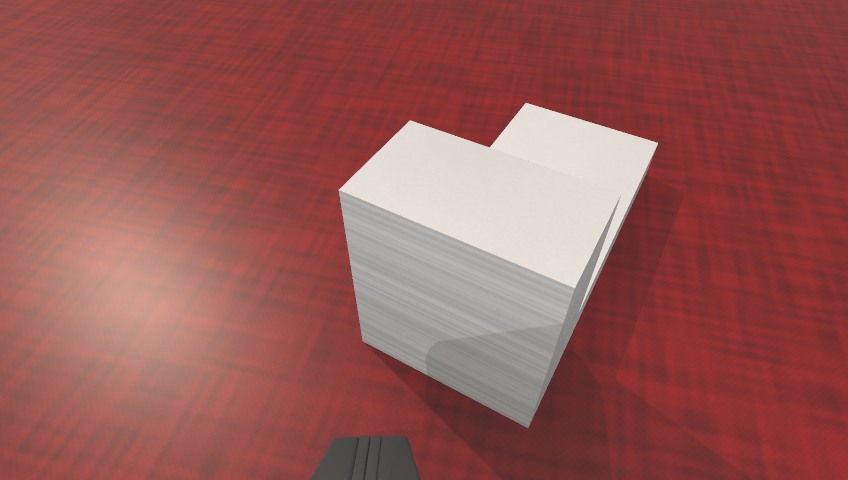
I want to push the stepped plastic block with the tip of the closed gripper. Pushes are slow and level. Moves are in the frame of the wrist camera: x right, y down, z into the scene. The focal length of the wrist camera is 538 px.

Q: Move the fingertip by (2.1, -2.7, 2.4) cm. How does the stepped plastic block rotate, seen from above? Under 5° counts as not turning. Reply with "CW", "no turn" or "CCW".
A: no turn
